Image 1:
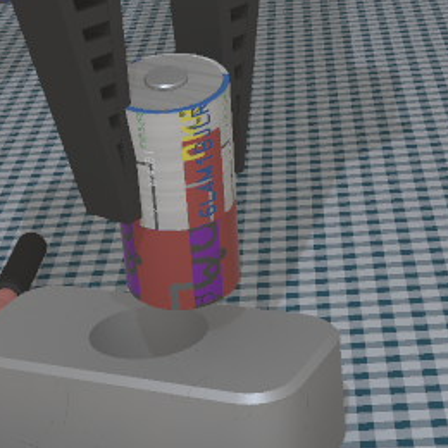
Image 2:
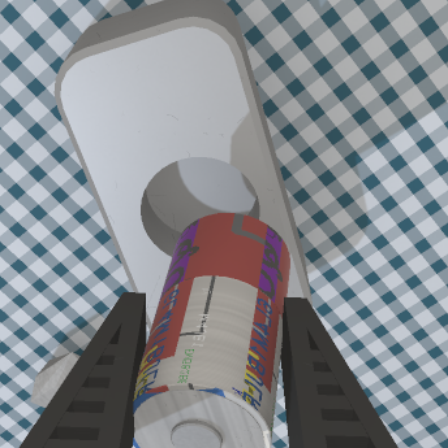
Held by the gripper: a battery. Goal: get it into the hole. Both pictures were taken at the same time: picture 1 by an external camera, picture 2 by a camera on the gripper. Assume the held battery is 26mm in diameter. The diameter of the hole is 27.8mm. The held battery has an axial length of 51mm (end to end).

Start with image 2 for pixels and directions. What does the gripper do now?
Swing the battery's back end 7° to the right and 9° nearer to the camera, pivoting on its tip. Move the battery 7.6 mm to the left and 5.6 mm nearer to the camera. Then slide it straight in.
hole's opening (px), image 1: (148, 331)
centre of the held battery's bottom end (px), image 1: (183, 277)
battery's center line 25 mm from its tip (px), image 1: (175, 183)
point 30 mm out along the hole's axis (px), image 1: (133, 210)
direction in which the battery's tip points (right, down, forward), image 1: [0.10, 0.79, 0.60]
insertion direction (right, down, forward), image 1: [0.12, 0.90, 0.43]
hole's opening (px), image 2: (200, 212)
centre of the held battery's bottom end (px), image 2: (232, 259)
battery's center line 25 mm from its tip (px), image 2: (216, 336)
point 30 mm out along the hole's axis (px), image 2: (196, 278)
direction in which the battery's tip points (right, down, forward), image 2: [0.16, -0.62, 0.77]
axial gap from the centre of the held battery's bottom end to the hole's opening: 12.1 mm
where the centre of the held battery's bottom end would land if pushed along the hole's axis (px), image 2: (231, 234)
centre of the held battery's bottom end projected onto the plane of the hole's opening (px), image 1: (188, 324)
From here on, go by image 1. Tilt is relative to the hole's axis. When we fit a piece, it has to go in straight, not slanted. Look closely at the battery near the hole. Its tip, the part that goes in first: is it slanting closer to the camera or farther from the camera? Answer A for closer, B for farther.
B
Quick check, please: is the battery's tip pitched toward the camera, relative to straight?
No
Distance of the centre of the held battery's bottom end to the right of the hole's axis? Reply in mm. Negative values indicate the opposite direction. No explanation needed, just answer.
9.3
